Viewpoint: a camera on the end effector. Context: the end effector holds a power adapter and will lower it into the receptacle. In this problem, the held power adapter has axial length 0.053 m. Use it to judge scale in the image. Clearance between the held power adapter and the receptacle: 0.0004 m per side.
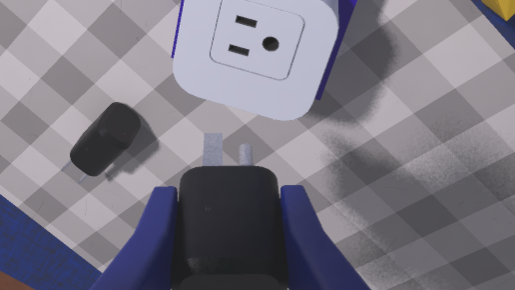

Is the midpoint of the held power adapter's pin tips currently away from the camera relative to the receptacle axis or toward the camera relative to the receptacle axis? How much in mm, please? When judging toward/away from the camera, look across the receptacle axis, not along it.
away, 27.8 mm
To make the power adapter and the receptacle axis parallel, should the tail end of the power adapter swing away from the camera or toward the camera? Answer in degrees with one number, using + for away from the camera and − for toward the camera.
-1.0
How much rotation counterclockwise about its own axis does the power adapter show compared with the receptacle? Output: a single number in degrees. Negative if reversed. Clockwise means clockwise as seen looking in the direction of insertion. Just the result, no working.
12.0
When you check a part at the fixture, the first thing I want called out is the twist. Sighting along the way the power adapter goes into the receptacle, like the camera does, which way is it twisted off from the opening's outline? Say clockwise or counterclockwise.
counterclockwise
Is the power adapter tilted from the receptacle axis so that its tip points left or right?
left
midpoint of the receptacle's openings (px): (255, 39)
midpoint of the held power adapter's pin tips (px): (228, 147)
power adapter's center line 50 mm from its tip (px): (229, 284)
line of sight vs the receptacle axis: 29.0 degrees
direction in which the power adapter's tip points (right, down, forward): [-0.01, -0.50, 0.87]
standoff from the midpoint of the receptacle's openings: 29.6 mm
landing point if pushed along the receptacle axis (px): (242, 99)
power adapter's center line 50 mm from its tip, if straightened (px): (192, 274)
